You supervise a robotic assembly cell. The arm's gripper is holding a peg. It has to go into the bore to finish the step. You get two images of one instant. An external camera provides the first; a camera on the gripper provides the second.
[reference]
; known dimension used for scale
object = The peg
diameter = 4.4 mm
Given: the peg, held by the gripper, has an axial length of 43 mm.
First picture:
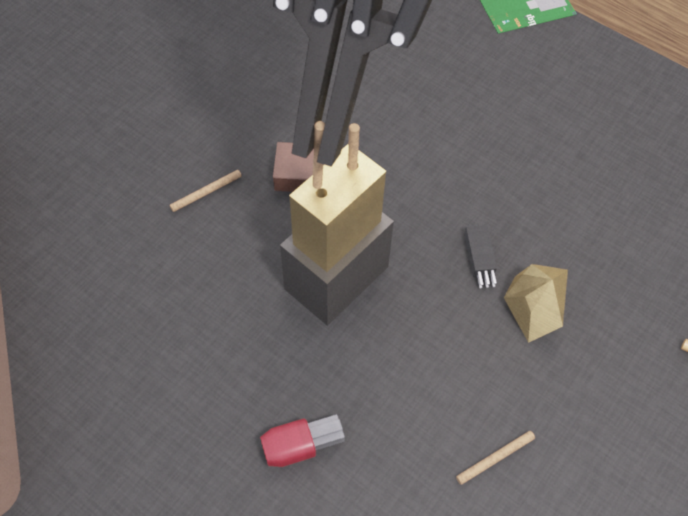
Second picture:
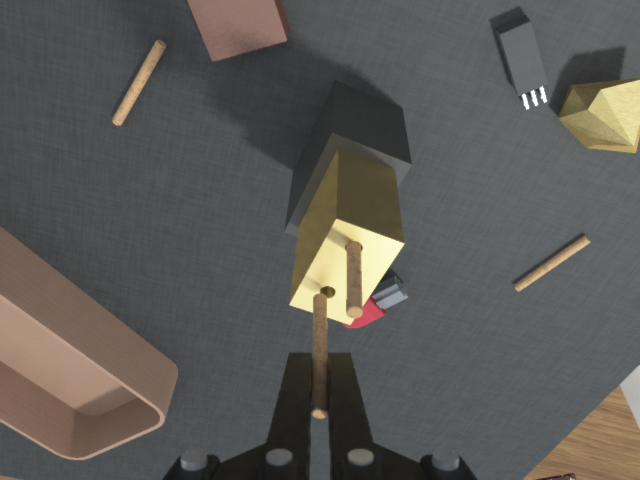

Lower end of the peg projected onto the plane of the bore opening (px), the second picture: x=320, y=290
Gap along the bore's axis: 4 mm
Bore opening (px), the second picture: x=327, y=292
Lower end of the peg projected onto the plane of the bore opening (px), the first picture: x=317, y=189
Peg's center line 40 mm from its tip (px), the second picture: x=319, y=403
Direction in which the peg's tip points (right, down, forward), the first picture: [-0.05, 0.47, 0.88]
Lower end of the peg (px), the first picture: x=317, y=185
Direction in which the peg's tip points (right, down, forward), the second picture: [0.00, -0.62, 0.79]
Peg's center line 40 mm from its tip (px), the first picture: x=320, y=130
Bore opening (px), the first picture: x=321, y=192
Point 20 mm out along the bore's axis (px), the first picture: x=321, y=166
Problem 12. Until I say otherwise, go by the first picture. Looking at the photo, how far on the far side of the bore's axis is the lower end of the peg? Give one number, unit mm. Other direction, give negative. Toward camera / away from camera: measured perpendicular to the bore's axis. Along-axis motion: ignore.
2
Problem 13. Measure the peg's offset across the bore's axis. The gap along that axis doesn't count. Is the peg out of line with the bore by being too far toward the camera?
No
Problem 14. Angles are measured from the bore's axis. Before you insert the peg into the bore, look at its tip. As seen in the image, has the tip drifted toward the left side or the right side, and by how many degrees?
The left side, 2.2 degrees
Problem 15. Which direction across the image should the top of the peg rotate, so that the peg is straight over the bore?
Left
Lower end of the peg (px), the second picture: x=319, y=297
